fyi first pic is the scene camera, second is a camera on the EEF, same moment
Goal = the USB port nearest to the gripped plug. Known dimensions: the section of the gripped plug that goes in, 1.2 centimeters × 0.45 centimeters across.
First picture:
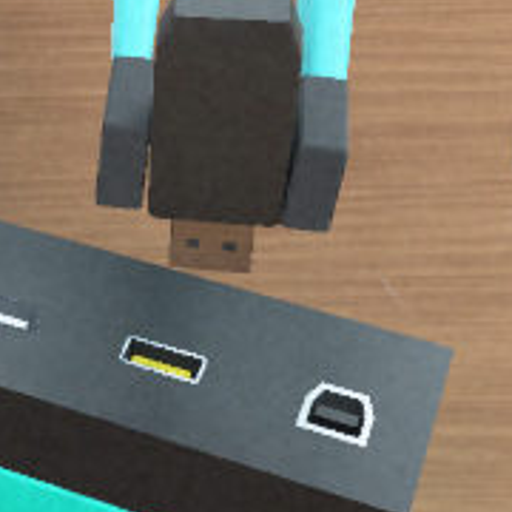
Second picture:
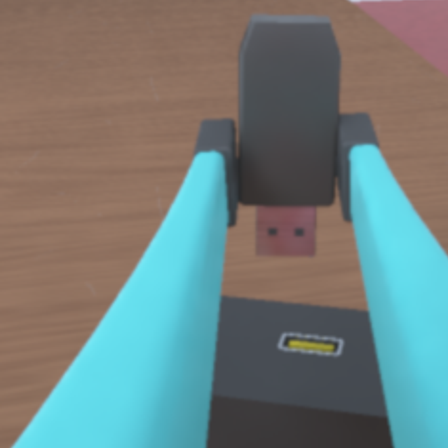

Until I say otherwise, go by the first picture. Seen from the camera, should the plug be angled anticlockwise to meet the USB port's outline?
No
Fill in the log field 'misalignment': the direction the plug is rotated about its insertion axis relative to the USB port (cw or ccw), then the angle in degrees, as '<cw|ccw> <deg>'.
ccw 13.3
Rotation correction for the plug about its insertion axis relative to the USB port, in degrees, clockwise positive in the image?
+13.3
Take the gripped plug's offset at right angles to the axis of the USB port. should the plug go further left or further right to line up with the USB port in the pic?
further left
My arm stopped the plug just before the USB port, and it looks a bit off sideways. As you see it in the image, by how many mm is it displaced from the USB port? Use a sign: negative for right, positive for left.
-5 mm
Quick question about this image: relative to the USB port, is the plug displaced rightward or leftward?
It's displaced rightward.
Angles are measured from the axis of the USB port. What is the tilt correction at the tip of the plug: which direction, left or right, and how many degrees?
Left, 2.0°
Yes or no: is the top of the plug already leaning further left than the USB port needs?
yes
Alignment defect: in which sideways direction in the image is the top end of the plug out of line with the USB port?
Left
